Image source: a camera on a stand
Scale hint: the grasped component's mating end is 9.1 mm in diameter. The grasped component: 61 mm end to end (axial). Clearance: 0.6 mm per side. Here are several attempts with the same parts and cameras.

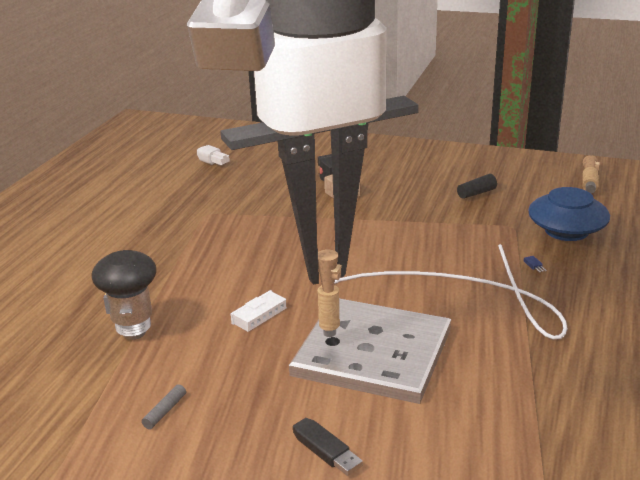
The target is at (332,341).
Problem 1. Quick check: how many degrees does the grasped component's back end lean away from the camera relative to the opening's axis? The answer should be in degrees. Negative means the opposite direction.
0

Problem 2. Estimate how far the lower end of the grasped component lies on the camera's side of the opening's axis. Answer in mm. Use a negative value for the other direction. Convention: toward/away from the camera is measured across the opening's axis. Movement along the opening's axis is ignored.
1.5

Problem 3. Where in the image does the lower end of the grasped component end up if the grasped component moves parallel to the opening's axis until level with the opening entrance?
(330,342)

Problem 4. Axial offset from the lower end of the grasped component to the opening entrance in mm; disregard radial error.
7.9 mm

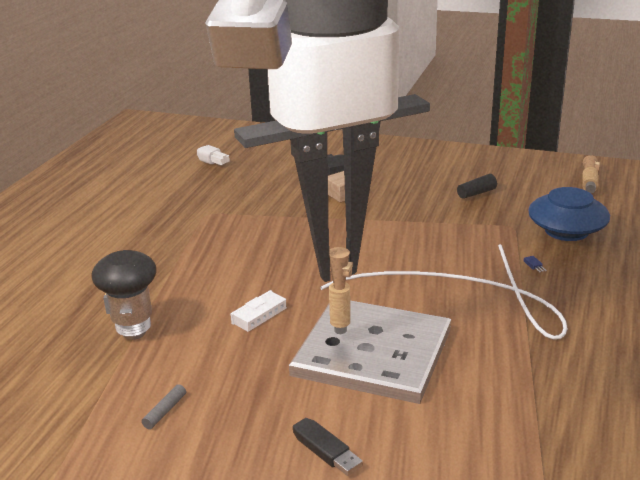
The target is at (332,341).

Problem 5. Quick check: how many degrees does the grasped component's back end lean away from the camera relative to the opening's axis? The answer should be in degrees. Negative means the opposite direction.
0

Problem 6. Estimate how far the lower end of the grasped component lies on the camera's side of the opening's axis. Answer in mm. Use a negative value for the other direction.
-2.6

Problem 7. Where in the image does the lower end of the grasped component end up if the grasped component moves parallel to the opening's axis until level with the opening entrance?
(340,339)

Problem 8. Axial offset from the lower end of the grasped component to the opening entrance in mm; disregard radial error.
7.2 mm

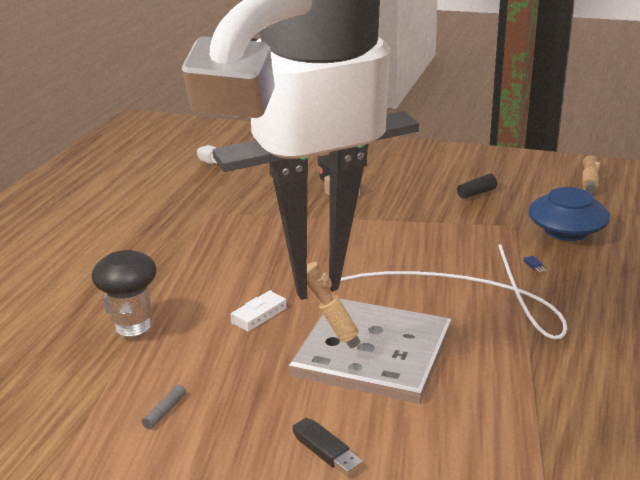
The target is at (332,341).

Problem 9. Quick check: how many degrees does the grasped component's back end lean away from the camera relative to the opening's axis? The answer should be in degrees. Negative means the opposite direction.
9

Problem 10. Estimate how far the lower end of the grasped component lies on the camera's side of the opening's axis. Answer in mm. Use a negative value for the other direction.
20.4

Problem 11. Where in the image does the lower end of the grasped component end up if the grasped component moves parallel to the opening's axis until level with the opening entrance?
(355,359)

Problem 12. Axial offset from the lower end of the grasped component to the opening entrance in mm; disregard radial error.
12.5 mm

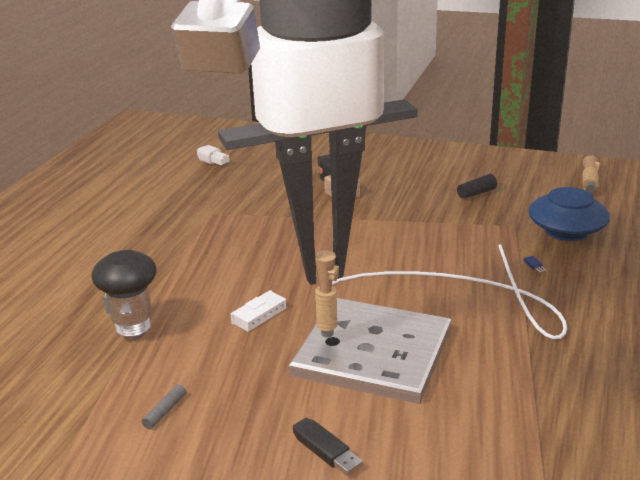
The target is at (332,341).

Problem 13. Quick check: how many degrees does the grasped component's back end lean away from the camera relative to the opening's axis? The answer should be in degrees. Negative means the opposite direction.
0

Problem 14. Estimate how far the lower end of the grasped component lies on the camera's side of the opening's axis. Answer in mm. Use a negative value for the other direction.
-1.5

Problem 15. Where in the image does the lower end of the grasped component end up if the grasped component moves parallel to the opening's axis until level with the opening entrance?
(327,340)

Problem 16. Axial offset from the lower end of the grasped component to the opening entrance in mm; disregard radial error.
5.5 mm
